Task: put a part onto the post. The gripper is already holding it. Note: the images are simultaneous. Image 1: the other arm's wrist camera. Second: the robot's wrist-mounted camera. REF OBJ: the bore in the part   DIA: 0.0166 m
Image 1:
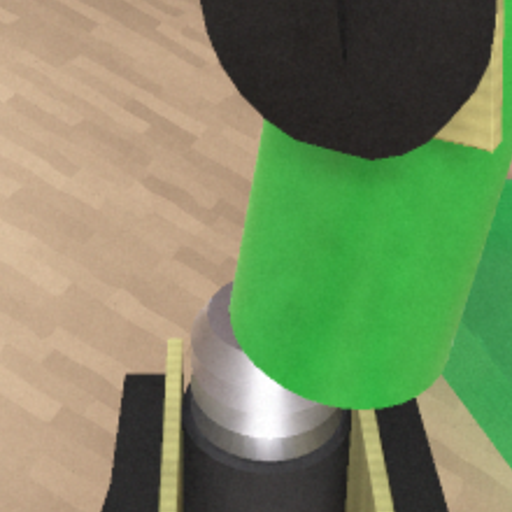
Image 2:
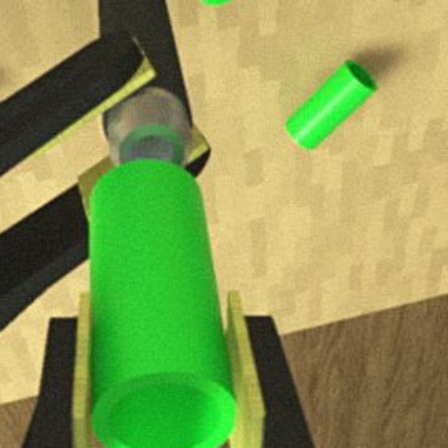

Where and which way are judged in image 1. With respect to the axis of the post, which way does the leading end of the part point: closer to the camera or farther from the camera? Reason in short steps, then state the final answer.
Leading end at (339, 323)
10 mm back along its center line: (358, 246)
If it were straight, that would be at (344, 240)
The difference has a component of 4.8 px closer to the camera
At about 6.6 px/mm, that's 4.8 / 6.6 = 0.7 mm
Its rear end leans asin(0.7 / 10) = 4° that way, so its leading end points farther from the camera
Final answer: farther
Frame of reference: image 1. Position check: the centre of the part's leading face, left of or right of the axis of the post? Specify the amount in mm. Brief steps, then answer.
Leading end at (339, 323), post at (269, 313)
Gap along the axis ≈ 3.6 mm
Pushed straight on, it lands at (337, 351)
Its miss has a component of 69.9 px right
Scale that way ≈ 10.0 px/mm
Offset = 69.9 / 10.0 = 7.0 mm
Final answer: right, 7.0 mm
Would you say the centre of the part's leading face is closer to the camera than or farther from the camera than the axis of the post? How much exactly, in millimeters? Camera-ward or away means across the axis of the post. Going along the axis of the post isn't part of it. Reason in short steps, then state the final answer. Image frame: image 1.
Image 1: leading end at (339, 323), post at (269, 313)
Image 2: leading end at (146, 203), post at (151, 154)
Let g be the gap along the axis, d the offset away from image 1's camera, and s the offset to the right in image 1
s ≈ 7.0 mm
In image 1 it looks -0.7 mm out along the axis: 0.76 g + 0.65 d - 0.02 s = -0.7
In image 2 it looks -2.3 mm across the axis (right is positive): 0.93 d + 0.36 s = -2.3
Solving: g = 3.7 mm, d = -5.2 mm
Final answer: closer, 5.2 mm
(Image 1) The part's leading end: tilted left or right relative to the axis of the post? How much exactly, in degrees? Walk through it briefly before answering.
Leading end at (339, 323)
10 mm back along its center line: (358, 246)
If it were straight, that would be at (344, 240)
The difference has a component of 14.3 px right
At about 10.79 px/mm, that's 14.3 / 10.79 = 1.3 mm
Its rear end leans asin(1.3 / 10) = 7° that way, so its leading end points left
Final answer: left, 7 degrees
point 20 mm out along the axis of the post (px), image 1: (273, 149)
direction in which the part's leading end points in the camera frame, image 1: [-0.12, 0.83, 0.54]
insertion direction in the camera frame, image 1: [0.00, 0.88, 0.47]
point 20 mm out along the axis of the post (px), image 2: (159, 212)
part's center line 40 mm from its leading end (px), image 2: (160, 375)
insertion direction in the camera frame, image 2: [-0.03, -0.44, 0.90]
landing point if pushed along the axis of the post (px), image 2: (144, 193)
